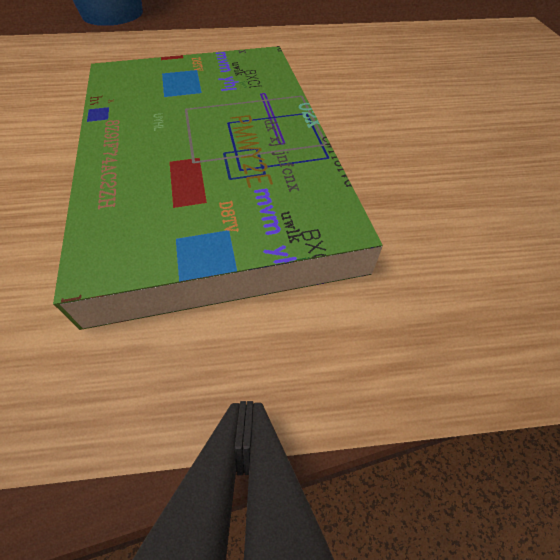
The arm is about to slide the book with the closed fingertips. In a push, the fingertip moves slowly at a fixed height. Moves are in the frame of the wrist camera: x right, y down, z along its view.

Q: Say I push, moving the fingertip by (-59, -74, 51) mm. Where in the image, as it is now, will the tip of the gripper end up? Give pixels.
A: (140, 229)

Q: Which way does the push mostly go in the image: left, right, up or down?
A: up

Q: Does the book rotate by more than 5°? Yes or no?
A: Yes
